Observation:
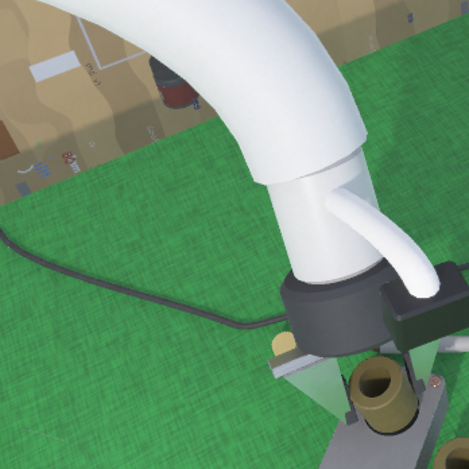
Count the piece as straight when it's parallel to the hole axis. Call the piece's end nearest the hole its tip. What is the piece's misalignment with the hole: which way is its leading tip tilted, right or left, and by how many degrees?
Right, 10 degrees

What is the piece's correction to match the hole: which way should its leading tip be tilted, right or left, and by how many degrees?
Left, 10 degrees

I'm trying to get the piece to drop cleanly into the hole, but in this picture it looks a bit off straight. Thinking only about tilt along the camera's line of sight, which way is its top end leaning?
Toward the camera
